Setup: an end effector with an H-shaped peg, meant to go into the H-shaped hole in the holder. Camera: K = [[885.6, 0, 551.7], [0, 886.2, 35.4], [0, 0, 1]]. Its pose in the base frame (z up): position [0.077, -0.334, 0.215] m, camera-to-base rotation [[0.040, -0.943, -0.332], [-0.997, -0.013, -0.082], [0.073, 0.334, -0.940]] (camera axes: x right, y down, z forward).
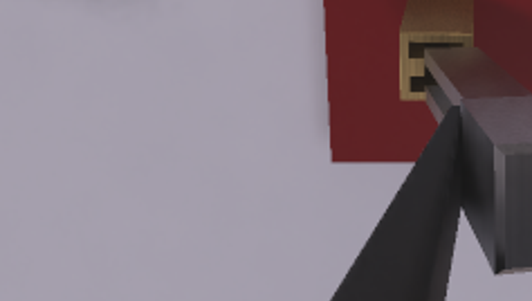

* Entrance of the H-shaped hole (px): (436, 67)
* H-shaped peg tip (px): (450, 73)
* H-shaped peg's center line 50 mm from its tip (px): (496, 128)
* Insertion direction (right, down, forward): [-0.07, -0.33, 0.94]
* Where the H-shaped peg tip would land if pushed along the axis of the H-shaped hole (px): (451, 69)
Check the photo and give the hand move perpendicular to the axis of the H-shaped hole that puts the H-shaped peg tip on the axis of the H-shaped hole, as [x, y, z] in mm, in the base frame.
[0.5, 3.2, 0.0]
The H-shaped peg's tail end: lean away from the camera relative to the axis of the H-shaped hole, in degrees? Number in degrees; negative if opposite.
-13
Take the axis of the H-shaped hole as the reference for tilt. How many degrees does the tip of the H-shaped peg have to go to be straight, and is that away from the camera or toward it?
13°, toward the camera
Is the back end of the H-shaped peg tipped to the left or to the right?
right
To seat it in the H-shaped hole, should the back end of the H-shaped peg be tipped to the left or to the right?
left
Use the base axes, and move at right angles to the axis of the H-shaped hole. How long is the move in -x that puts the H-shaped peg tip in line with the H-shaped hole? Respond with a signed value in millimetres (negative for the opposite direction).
0
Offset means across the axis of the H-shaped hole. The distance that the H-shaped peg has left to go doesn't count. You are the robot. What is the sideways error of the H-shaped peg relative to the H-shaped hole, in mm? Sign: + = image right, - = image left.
+3 mm
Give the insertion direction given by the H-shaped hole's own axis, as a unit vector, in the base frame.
[0.00, 0.00, -1.00]
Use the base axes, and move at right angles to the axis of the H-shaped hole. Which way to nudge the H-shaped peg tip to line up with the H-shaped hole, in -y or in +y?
+y
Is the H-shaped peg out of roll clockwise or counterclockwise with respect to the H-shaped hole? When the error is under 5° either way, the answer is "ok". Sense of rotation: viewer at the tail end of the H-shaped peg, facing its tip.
ok
